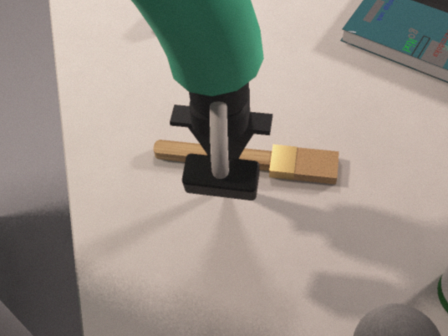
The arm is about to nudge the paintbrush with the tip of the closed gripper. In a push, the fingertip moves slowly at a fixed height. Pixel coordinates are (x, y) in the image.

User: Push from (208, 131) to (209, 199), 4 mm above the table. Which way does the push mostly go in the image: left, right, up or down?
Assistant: down

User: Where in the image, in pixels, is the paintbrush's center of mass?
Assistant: (258, 159)

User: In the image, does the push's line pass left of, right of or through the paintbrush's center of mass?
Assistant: Left of it

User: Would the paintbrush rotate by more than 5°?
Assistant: Yes
